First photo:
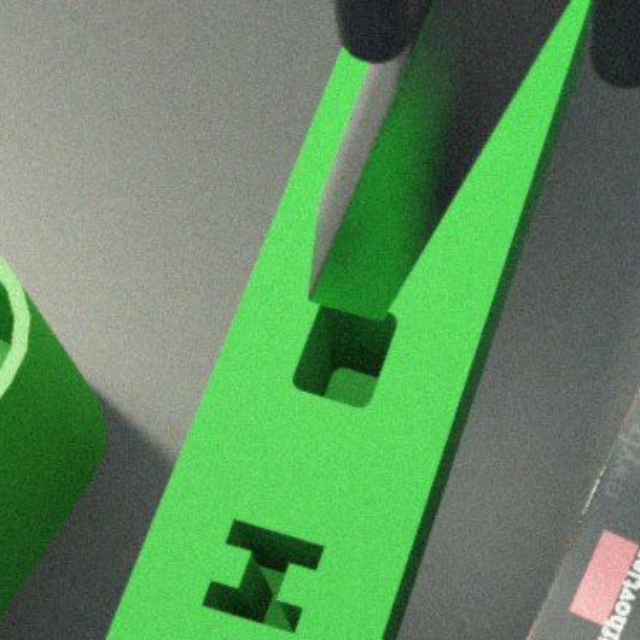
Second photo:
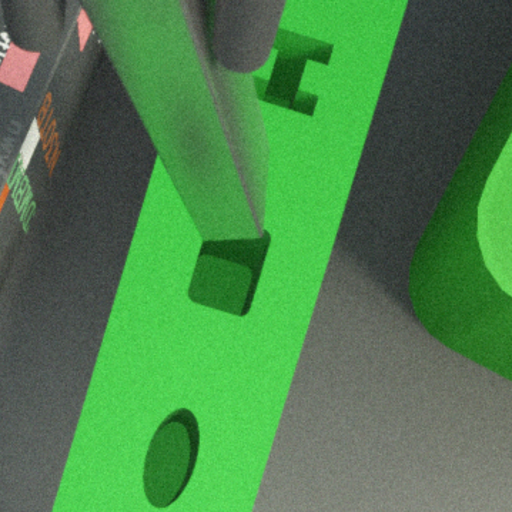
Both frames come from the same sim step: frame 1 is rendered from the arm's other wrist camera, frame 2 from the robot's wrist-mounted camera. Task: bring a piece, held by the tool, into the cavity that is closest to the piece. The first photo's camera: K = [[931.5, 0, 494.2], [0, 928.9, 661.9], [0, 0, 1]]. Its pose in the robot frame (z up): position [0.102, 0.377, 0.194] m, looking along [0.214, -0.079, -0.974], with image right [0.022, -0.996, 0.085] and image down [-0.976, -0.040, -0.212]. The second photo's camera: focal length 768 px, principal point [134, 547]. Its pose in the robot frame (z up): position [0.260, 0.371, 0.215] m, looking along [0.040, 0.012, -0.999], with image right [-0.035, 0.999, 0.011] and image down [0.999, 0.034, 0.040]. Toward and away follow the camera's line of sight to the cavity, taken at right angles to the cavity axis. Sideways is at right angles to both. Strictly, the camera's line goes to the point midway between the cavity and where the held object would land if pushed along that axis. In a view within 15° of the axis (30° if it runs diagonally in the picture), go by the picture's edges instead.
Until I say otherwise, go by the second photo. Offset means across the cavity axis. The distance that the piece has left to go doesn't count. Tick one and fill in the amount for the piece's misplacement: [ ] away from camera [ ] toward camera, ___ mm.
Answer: Away from camera, 2 mm
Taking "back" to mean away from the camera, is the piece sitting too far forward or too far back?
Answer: too far back
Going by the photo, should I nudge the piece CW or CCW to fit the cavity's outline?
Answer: Nudge it 13° CW.
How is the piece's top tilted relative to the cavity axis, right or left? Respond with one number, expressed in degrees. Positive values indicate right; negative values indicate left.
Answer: -18
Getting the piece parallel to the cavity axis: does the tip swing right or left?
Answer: Left
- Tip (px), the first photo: [351, 260]
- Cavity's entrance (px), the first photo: [345, 350]
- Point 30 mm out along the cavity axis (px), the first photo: [332, 251]
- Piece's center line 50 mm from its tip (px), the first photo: [463, 18]
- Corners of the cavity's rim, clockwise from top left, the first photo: [324, 292], [401, 315], [367, 411], [288, 387]
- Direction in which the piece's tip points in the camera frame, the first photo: [-0.39, 0.14, 0.91]
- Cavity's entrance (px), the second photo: [229, 265]
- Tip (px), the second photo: [235, 193]
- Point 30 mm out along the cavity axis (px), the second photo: [249, 216]
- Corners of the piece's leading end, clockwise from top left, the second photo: [208, 150], [270, 145], [263, 238], [201, 241]
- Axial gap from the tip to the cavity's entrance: 33 mm
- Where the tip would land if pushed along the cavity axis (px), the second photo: [215, 251]
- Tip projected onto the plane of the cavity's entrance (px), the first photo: [362, 367]
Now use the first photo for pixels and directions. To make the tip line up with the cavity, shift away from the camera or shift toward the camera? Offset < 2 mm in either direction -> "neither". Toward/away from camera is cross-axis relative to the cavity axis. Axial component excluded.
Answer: Away
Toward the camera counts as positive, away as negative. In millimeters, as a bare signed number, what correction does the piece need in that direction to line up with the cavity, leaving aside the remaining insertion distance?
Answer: -4
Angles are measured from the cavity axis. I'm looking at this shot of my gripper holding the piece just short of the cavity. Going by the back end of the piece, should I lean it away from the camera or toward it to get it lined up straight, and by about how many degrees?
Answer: Away from the camera, 6°
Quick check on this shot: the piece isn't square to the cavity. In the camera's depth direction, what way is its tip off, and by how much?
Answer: Away from the camera, 6°
